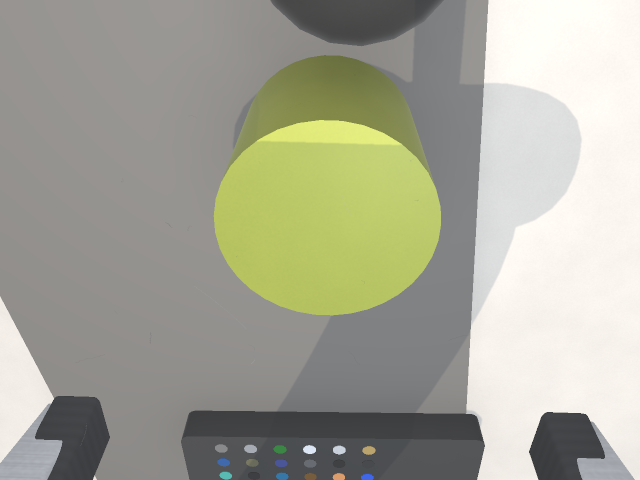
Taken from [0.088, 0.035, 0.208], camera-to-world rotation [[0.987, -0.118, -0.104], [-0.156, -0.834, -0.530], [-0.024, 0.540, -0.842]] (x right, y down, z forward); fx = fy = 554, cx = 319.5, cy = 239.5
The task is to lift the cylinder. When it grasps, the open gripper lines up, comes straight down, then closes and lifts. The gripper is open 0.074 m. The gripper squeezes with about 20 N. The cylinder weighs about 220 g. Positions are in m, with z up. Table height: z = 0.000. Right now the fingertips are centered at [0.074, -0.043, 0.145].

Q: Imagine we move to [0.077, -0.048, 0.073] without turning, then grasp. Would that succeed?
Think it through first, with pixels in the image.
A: Open fingertips: [209, 225] and [467, 233]
Their height above the table: 0.073 m
Way in: clear.
Between the pads: nothing. They close 0.006 m short of it.
Answer: No
